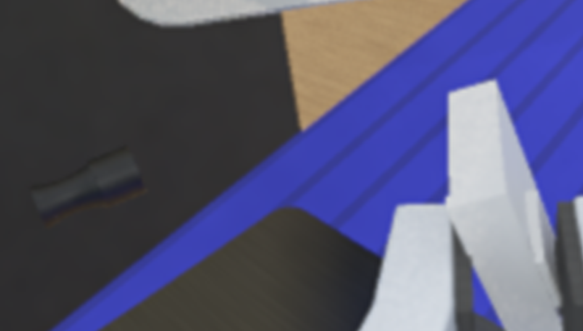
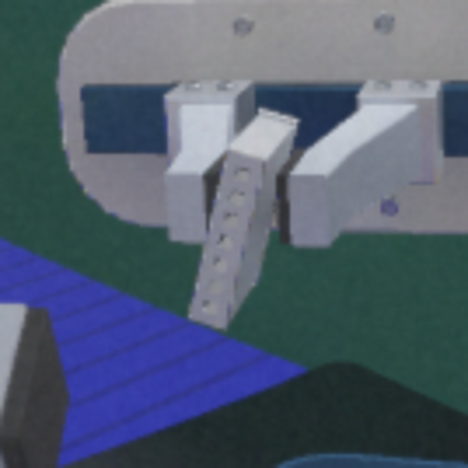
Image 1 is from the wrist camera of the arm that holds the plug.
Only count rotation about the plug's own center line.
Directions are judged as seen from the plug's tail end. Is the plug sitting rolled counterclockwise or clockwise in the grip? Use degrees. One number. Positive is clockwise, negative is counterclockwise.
-17
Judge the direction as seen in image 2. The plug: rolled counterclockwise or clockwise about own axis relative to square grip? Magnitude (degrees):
Clockwise, 17°
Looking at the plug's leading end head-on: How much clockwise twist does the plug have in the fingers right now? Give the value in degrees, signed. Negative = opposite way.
17
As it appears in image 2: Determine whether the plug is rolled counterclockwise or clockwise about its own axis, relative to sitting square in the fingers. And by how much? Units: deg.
Clockwise, 17°
